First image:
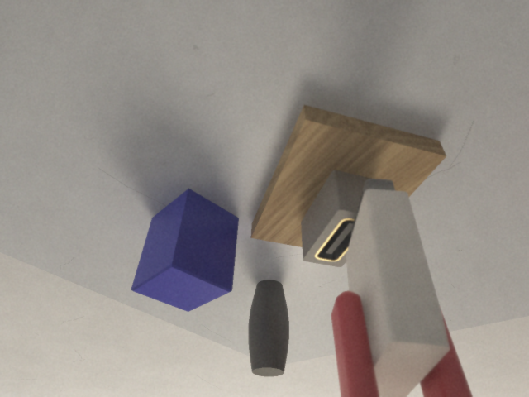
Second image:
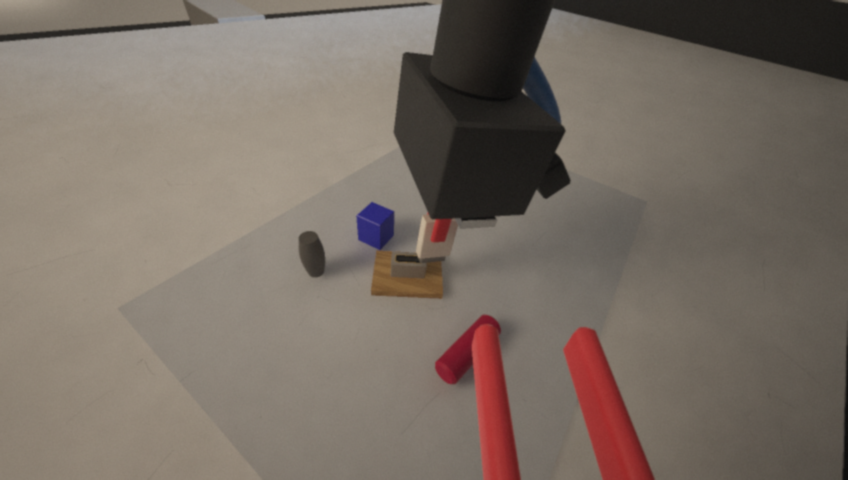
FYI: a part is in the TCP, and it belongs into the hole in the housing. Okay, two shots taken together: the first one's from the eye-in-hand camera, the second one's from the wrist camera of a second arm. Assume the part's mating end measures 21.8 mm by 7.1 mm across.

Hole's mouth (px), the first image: (340, 241)
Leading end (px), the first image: (370, 208)
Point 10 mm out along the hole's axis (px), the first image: (343, 269)
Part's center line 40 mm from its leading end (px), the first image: (395, 356)
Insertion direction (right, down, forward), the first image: [0.03, -0.76, 0.65]
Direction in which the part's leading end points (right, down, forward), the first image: [0.09, -0.70, 0.71]
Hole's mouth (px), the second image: (409, 258)
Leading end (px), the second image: (431, 259)
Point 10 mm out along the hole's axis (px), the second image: (409, 250)
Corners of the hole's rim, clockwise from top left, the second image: (395, 254), (422, 256), (422, 263), (395, 261)
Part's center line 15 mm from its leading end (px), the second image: (434, 245)
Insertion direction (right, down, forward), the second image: [-0.09, 0.70, 0.71]
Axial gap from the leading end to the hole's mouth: 1 mm
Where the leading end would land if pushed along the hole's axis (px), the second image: (431, 260)
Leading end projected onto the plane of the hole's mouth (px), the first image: (369, 205)

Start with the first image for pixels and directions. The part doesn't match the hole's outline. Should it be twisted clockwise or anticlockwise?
clockwise

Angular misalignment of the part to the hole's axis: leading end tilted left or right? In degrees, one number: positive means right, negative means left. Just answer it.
2

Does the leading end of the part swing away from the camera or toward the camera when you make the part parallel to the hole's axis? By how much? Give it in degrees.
Toward, 6°

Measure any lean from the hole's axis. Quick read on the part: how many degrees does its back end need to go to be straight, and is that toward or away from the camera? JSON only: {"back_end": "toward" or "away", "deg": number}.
{"back_end": "away", "deg": 6}

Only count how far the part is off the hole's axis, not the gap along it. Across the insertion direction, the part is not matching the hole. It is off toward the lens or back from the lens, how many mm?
Toward the lens, 16 mm.

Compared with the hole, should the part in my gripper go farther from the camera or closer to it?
It should go farther from the camera.

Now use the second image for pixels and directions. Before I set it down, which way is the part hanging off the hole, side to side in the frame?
Right

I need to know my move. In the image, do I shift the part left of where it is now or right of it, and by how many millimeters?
Left of it, 19 mm

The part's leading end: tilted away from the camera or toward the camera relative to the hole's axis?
Toward
